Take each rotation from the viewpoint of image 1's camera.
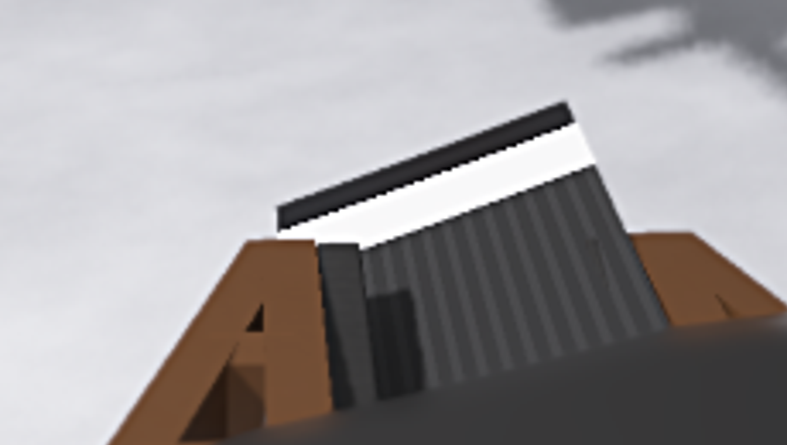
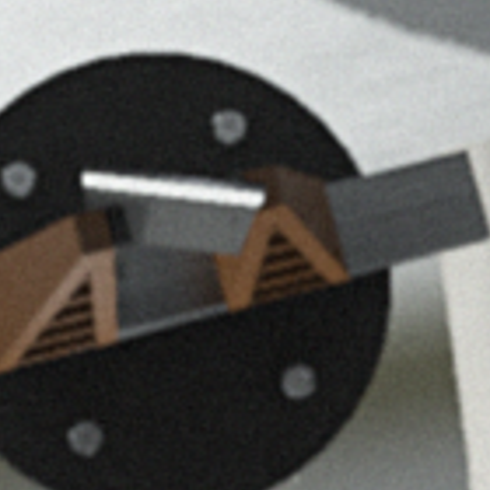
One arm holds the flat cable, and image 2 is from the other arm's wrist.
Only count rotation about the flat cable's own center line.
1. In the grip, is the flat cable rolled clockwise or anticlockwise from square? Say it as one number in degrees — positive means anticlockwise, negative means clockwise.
21
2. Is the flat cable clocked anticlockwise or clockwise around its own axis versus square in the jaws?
Anticlockwise
